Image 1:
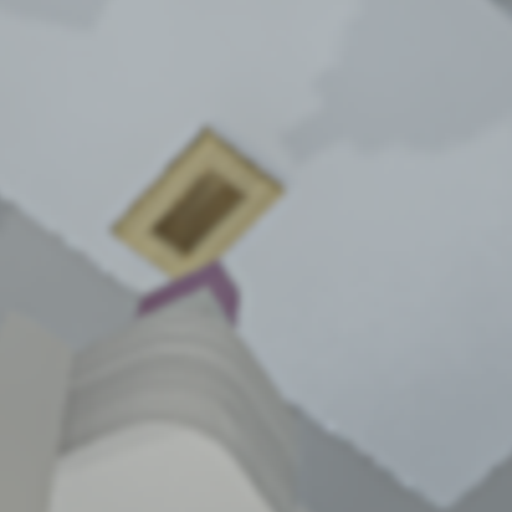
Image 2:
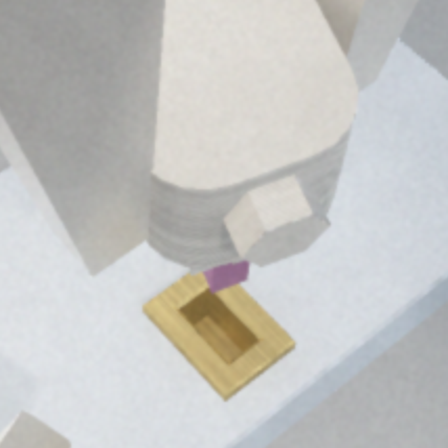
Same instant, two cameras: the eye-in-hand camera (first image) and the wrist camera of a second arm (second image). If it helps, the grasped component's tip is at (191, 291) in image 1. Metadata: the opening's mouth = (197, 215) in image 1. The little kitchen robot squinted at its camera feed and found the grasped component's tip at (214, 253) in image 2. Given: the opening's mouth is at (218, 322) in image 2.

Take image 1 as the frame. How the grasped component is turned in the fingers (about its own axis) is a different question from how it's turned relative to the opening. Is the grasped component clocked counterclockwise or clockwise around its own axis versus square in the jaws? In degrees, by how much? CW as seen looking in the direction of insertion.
Clockwise, 18 degrees
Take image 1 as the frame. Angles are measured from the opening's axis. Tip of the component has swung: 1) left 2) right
2
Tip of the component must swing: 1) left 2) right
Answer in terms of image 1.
1
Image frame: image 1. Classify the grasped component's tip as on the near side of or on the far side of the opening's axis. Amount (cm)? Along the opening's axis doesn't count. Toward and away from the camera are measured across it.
Near side, 0.09 cm
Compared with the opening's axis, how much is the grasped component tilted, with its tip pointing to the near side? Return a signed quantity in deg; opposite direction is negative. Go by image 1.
1
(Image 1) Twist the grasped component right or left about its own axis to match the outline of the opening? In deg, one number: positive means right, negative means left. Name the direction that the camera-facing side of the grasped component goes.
-18
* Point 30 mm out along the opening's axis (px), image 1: (202, 344)
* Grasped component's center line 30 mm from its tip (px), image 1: (158, 458)
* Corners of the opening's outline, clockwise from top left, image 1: (209, 171), (244, 198), (185, 258), (151, 232)
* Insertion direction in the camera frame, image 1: [-0.02, -0.46, 0.89]
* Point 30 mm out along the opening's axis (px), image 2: (224, 204)
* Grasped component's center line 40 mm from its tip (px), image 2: (222, 75)
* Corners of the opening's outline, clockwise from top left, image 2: (178, 307), (208, 285), (259, 337), (228, 360)
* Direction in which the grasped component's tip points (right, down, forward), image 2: [0.00, 0.35, 0.94]
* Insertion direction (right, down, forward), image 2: [0.00, 0.46, 0.89]
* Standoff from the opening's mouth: 2.03 cm
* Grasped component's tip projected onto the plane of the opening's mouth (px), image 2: (211, 327)
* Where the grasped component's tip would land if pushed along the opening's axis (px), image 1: (189, 209)
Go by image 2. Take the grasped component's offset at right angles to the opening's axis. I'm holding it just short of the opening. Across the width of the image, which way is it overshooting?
To the left.
